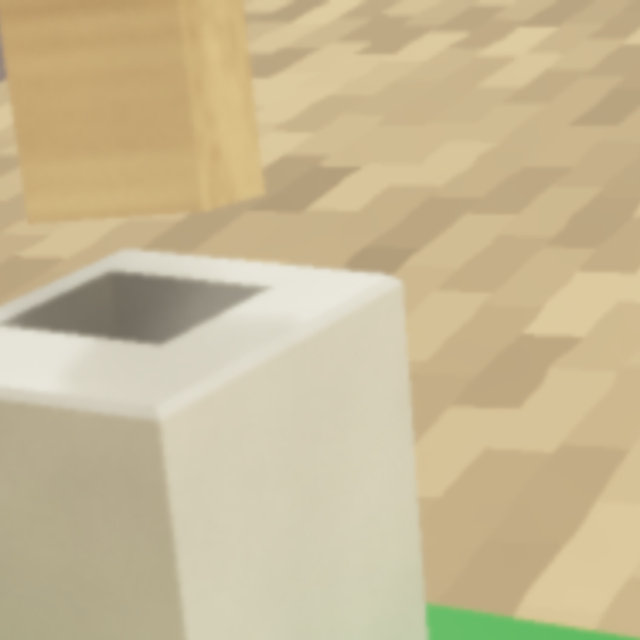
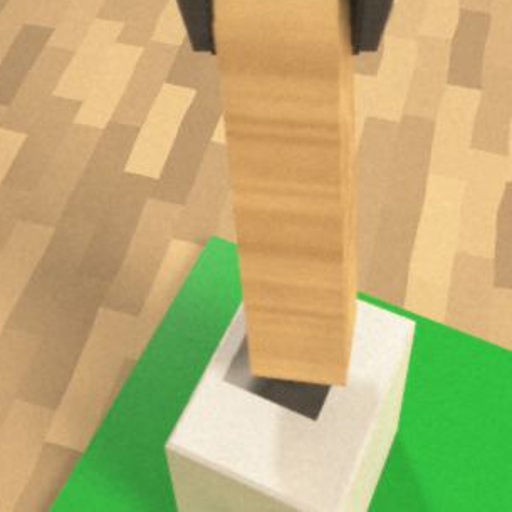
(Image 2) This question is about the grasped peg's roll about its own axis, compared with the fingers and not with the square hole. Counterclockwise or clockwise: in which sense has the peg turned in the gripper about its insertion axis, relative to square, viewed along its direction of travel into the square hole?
Clockwise

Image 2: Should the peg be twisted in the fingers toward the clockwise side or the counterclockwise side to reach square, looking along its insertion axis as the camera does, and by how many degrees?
the counterclockwise side, 10 degrees

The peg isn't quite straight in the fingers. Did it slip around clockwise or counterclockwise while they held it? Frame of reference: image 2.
It slipped around clockwise, 10 degrees.

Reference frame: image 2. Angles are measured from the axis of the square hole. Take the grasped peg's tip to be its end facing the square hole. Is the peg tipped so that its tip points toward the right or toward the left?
Its tip points toward the right.

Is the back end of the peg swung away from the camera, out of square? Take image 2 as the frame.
Yes

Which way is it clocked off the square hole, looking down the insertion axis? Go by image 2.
Counterclockwise

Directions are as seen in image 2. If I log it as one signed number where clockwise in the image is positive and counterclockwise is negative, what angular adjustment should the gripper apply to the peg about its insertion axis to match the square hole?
14°

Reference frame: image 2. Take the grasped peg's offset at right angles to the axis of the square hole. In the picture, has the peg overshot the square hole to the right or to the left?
It has overshot to the right.

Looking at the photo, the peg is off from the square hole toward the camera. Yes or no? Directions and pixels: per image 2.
Yes

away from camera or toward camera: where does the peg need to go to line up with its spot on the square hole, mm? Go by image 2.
away from camera, 2.8 mm

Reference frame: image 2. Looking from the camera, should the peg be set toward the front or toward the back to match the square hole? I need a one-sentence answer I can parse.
It should be set toward the back.
